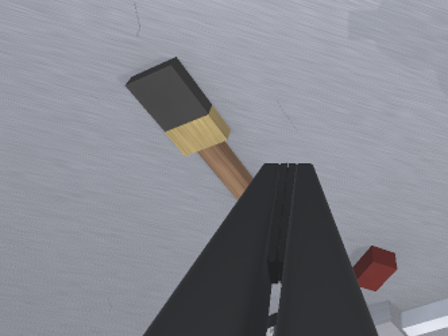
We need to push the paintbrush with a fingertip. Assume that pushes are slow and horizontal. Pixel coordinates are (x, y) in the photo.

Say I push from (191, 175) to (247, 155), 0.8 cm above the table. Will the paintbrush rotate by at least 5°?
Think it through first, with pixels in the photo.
In the photo, it goes mostly right.
The center of mass is at (212, 148).
The push's line passes below the center of mass.
Pushing right, below the center of mass, turns it counterclockwise.
Answer: Yes.
